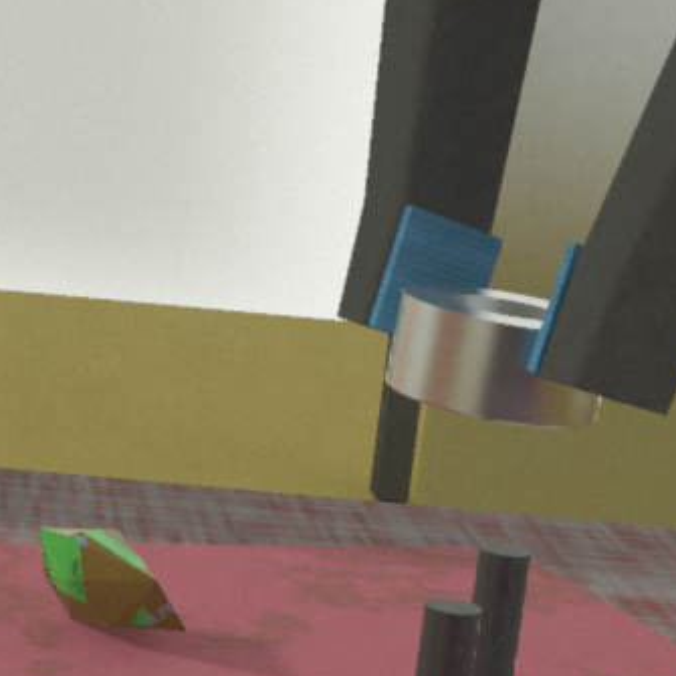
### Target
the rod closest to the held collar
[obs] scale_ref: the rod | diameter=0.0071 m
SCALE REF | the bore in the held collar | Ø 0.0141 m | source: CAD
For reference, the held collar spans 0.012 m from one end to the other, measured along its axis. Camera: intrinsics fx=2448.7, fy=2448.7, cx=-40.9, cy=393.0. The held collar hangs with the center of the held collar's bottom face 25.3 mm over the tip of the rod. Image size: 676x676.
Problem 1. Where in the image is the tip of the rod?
(453, 606)

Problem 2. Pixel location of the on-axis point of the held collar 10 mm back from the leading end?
(505, 323)

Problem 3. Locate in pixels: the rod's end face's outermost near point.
(452, 613)

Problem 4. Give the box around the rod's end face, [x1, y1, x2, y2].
[424, 597, 481, 614]

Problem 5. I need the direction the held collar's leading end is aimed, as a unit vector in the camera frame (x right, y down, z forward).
[-0.15, 0.97, 0.22]

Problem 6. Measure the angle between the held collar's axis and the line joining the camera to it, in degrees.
80°

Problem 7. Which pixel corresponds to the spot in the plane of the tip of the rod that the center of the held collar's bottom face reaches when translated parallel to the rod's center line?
(463, 593)

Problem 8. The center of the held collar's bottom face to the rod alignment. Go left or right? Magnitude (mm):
left, 1 mm

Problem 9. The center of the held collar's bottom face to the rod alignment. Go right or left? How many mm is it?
left, 1 mm

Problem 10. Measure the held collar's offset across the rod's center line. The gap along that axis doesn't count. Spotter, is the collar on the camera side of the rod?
No

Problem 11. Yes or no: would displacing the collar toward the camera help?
Yes

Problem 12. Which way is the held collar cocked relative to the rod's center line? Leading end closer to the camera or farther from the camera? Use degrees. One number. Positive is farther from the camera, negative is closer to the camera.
0

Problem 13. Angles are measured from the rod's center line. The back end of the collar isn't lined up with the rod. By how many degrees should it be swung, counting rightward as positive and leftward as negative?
-4°

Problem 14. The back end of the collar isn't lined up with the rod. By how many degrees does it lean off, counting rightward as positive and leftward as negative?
+4°

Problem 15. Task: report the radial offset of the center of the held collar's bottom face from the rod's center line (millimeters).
7 mm
